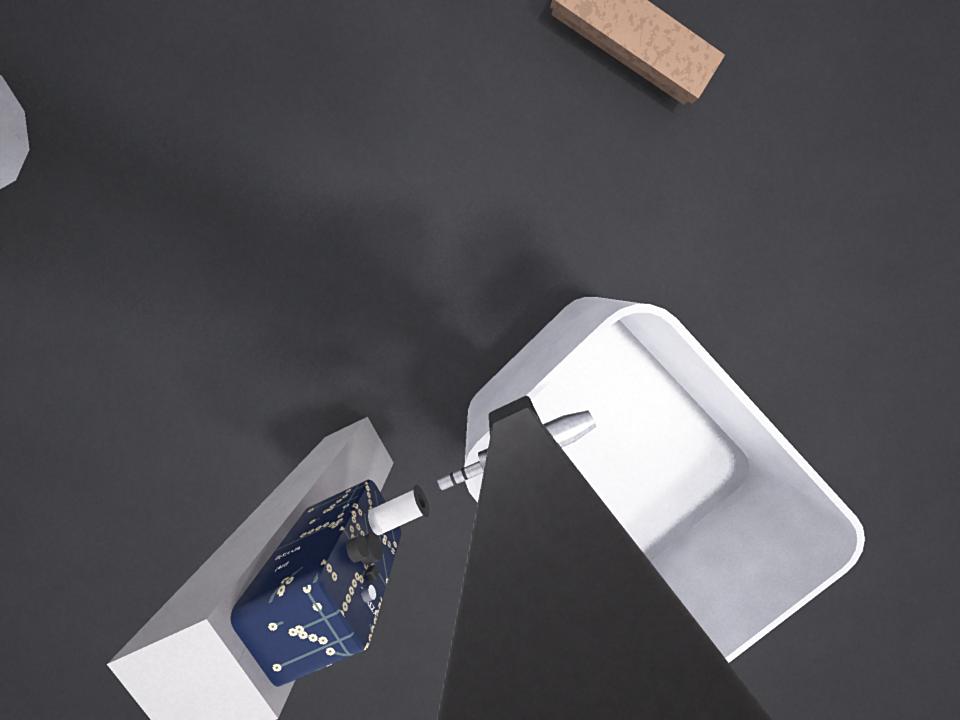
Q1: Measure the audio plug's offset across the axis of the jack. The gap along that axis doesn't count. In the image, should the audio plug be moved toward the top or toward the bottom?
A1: Bottom
